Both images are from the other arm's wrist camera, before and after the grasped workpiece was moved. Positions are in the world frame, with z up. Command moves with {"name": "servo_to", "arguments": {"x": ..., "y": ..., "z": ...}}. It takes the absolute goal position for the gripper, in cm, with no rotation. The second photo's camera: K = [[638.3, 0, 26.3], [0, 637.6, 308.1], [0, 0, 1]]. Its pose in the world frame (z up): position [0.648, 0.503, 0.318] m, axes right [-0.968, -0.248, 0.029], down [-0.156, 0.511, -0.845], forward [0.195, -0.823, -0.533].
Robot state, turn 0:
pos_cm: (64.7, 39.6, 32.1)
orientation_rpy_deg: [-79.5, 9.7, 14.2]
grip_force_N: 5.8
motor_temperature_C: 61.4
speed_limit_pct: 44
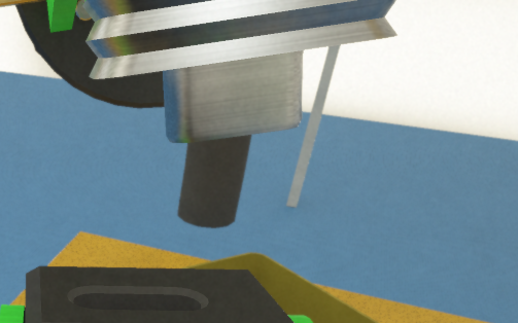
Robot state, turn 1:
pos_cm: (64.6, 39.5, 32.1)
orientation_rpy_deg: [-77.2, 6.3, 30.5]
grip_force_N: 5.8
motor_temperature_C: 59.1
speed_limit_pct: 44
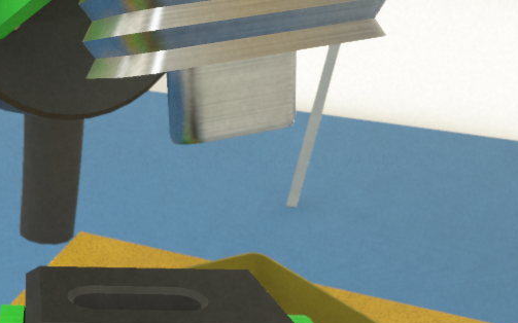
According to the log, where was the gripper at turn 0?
(64.7, 39.6, 32.1)

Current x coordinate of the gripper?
64.6 cm
